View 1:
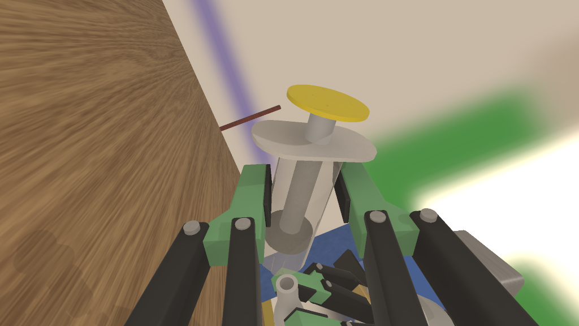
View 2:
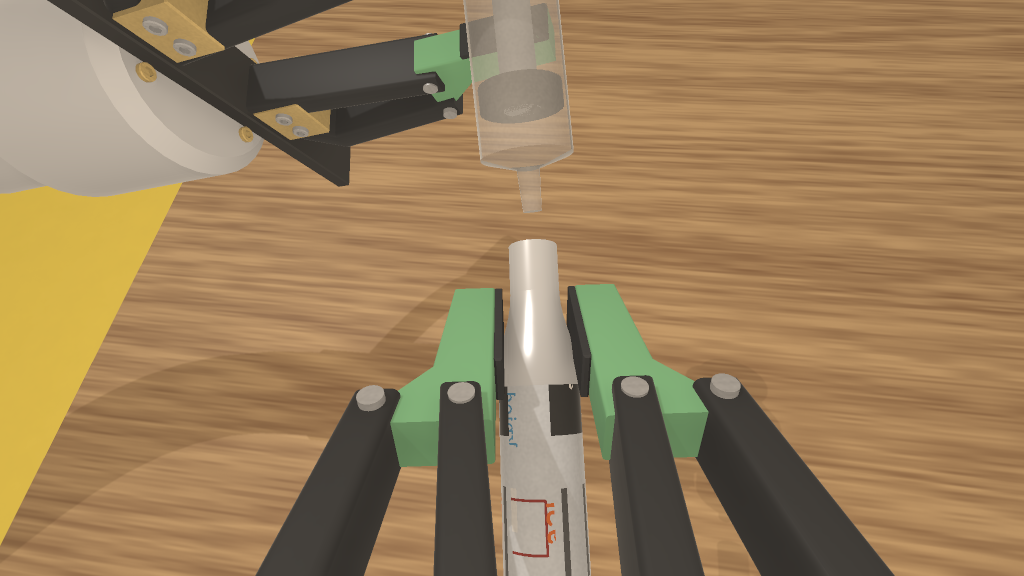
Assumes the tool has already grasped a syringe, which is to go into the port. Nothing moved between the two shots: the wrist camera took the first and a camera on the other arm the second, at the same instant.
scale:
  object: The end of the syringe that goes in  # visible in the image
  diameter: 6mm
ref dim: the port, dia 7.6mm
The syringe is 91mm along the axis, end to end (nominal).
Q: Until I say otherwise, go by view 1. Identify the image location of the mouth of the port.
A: [286, 283]

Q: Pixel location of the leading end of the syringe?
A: [275, 271]

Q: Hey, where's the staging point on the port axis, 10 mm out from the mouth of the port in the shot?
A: [285, 271]

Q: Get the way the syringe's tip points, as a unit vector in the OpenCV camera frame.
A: [-0.22, 0.83, 0.50]

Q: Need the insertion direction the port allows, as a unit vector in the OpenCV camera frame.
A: [0.04, 0.85, 0.52]

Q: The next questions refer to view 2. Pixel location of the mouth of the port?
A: [532, 246]

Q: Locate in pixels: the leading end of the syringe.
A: [532, 211]

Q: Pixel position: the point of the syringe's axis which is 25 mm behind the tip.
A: [522, 113]

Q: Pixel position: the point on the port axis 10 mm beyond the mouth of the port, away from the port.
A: [531, 207]

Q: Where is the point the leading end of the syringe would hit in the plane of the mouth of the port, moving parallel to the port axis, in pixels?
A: [534, 252]

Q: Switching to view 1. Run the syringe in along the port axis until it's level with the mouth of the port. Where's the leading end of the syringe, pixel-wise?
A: [277, 285]

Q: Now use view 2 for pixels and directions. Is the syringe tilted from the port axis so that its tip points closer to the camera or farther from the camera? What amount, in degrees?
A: 15° farther

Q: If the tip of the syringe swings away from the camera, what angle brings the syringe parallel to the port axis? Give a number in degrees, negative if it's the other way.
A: -15

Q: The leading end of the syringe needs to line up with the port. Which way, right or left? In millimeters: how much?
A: 0.4 mm left

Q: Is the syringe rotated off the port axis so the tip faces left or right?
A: Right

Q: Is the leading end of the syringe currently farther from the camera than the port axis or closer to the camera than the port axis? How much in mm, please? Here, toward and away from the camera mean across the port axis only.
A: 5.2 mm farther

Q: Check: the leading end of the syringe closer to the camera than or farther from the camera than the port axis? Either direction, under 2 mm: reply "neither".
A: Farther
